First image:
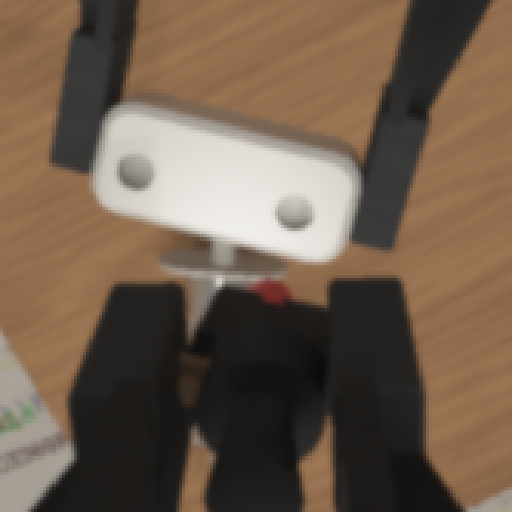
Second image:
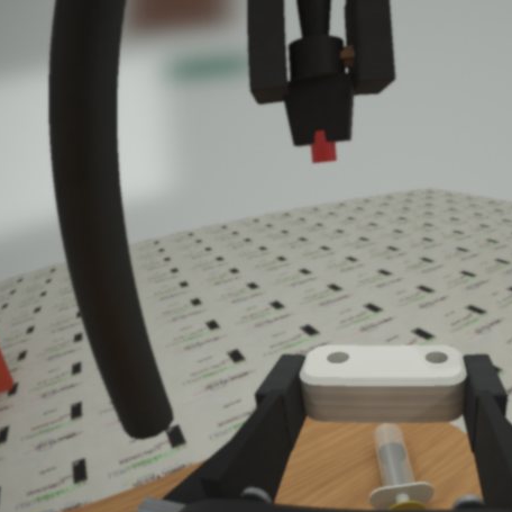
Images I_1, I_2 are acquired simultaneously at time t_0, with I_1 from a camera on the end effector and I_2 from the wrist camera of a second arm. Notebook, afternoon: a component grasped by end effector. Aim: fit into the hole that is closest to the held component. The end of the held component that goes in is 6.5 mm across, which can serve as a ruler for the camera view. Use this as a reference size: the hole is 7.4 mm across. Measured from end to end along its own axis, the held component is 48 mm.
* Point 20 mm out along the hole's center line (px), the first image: (287, 244)
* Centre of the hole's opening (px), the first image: (294, 213)
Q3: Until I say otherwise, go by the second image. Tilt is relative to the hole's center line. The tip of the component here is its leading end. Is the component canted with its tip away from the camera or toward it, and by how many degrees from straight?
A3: Tip toward the camera, 4°
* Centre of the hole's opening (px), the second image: (338, 357)
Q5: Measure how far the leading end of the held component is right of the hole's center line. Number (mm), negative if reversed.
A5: 0.0
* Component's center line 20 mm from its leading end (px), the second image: (318, 87)
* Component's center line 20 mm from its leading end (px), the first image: (264, 366)
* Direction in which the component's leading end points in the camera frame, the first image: [0.00, -0.21, 0.98]
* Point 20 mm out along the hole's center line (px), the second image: (332, 299)
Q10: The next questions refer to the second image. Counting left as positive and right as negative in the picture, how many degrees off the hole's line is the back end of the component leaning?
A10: 3°
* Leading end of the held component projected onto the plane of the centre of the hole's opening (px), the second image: (338, 366)
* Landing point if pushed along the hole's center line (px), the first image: (295, 187)
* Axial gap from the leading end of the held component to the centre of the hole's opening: 60.5 mm
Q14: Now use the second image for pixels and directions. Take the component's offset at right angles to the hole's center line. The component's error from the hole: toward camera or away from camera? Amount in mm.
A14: Toward camera, 5.1 mm.
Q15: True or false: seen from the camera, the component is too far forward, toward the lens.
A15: True
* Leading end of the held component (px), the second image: (324, 162)
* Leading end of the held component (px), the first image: (269, 298)
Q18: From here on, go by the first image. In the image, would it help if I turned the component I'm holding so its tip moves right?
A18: Yes
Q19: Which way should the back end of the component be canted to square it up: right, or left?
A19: It should be canted left.
